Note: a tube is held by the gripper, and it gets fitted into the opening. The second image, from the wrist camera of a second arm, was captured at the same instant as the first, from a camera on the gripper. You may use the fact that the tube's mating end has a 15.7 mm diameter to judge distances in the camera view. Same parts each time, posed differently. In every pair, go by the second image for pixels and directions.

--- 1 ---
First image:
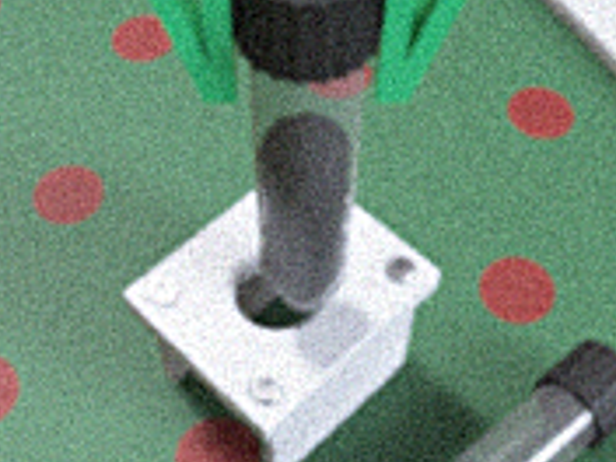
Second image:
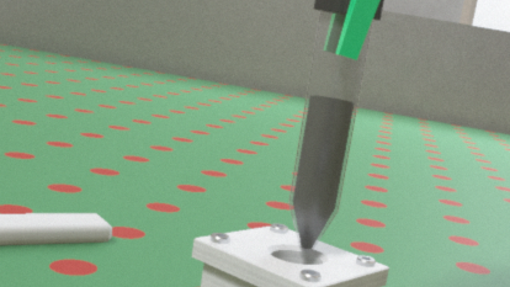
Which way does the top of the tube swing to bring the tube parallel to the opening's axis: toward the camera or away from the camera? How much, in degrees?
0.0 deg
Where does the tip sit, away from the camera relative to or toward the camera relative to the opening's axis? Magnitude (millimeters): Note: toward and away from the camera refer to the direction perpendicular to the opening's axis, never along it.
Away, 5.8 mm
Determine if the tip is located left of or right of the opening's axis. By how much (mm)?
Right, 2.3 mm
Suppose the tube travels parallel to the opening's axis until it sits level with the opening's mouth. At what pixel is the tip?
(305, 250)
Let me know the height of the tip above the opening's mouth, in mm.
0.1 mm

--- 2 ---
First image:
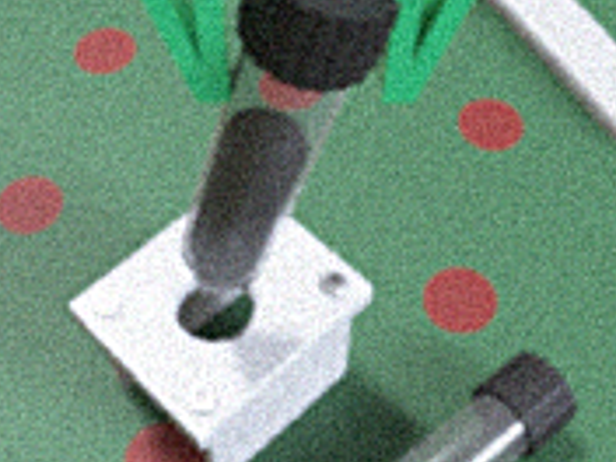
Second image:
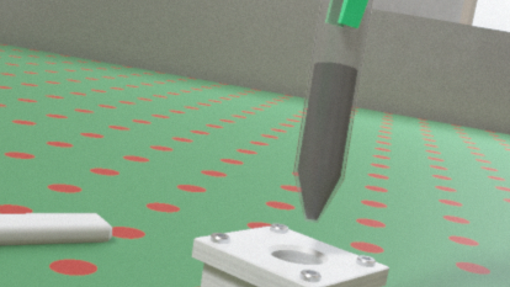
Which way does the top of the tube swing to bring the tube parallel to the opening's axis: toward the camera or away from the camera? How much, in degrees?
Toward, 14.4 deg
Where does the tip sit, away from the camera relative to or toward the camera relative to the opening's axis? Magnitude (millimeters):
Away, 0.5 mm
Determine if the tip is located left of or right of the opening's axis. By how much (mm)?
Right, 2.4 mm
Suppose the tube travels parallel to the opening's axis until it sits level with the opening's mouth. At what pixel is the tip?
(305, 255)
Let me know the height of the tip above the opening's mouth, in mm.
10.6 mm
